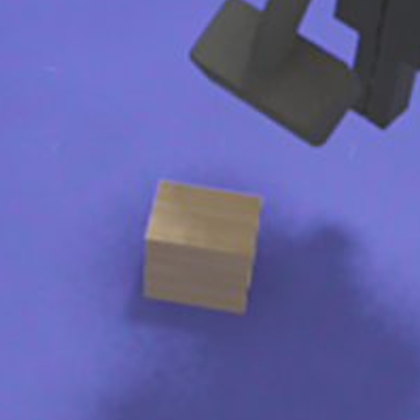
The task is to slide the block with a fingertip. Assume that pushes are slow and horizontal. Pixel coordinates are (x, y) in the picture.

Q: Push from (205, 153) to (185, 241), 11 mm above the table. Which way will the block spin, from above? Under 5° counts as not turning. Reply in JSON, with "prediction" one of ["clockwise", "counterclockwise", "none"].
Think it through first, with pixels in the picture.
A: In the picture, it goes mostly down.
The center of mass is at (202, 247). Projected to the push's height, it's at (201, 261).
The push's line passes left of the center of mass.
Pushing down, left of the center of mass, turns it counterclockwise.
Answer: {"prediction": "counterclockwise"}
